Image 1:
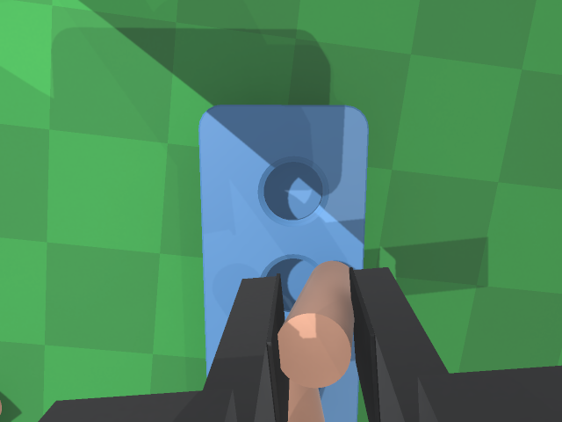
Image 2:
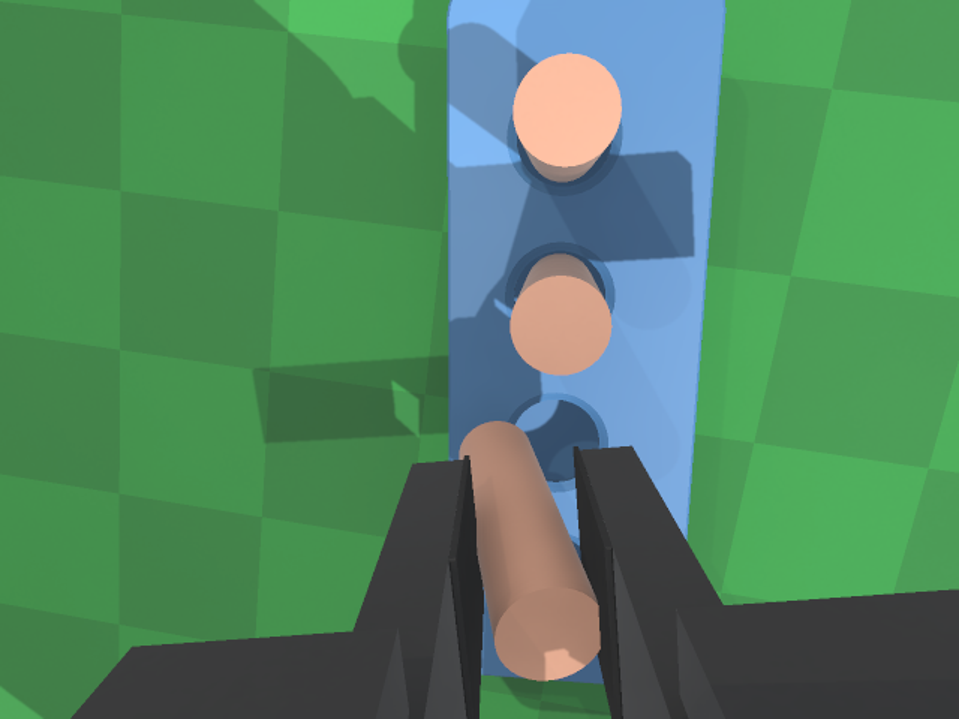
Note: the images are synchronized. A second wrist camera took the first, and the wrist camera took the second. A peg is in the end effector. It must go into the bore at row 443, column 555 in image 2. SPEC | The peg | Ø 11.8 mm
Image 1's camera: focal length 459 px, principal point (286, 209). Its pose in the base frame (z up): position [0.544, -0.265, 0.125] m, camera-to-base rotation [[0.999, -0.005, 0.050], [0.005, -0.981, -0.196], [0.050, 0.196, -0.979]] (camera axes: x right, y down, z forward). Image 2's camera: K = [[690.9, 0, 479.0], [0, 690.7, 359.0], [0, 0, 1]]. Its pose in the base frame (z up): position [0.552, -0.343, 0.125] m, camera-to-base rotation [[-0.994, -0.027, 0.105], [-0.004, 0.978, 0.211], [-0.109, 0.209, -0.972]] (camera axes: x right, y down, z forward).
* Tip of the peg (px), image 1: (332, 284)
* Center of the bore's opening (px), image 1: (292, 287)
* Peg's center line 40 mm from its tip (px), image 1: (313, 345)
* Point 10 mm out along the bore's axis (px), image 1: (295, 303)
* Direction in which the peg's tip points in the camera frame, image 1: [0.17, -0.08, 0.98]
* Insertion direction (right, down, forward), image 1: [-0.05, -0.20, 0.98]
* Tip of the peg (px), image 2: (495, 454)
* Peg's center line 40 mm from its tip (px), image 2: (546, 621)
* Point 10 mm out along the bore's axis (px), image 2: (555, 465)
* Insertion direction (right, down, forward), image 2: [0.11, -0.21, 0.97]
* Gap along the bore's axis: 2.5 mm
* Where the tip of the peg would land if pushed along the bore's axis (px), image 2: (496, 449)
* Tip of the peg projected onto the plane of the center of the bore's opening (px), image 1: (331, 281)
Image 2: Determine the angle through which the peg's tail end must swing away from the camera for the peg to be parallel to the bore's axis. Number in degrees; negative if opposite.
-5.2
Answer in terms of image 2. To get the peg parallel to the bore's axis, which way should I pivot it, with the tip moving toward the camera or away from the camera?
Away
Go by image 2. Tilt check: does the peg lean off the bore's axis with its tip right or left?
Left
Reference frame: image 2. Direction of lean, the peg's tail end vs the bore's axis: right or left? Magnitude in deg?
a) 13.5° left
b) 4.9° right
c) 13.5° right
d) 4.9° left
c
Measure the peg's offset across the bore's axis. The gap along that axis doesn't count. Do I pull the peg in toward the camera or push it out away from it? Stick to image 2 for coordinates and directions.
Pull it in toward the camera, 2.4 mm.
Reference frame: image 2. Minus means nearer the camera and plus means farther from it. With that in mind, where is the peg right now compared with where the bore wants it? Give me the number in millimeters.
+2.4 mm
